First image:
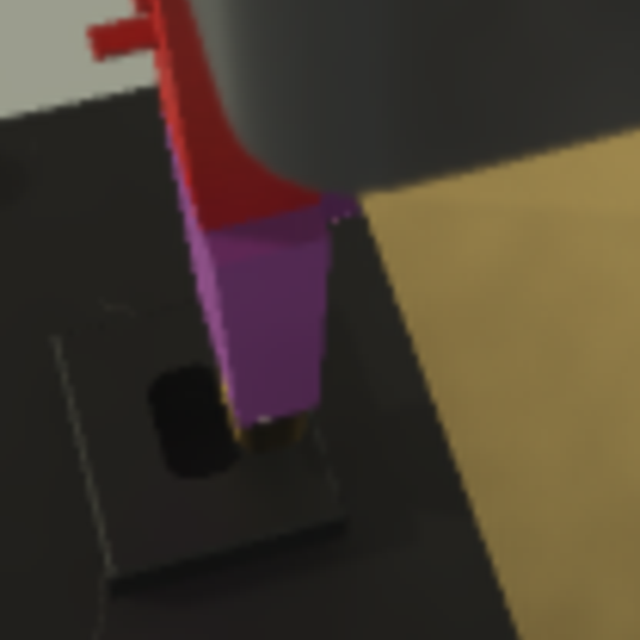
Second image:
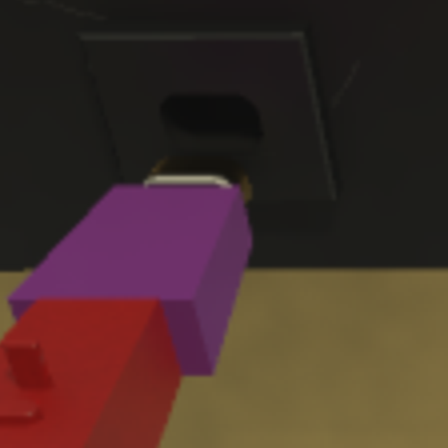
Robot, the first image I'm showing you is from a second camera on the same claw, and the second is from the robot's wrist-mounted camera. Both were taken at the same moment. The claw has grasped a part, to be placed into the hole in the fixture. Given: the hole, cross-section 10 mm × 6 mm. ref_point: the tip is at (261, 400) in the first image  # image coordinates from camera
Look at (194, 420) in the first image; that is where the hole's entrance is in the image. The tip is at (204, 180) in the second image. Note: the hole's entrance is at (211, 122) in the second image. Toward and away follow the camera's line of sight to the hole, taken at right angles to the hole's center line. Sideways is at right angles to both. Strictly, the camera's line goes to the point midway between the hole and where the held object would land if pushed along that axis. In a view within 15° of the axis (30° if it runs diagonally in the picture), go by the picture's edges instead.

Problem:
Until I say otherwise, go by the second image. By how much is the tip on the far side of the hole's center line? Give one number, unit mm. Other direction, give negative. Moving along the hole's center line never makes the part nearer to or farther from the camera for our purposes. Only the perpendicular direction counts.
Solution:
4.8
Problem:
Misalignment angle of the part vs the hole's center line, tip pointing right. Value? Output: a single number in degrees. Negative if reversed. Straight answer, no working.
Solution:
1
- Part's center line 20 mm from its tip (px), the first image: (248, 245)
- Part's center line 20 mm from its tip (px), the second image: (146, 279)
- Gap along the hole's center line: 2.6 mm
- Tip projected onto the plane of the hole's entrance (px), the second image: (210, 168)
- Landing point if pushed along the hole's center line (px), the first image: (262, 418)
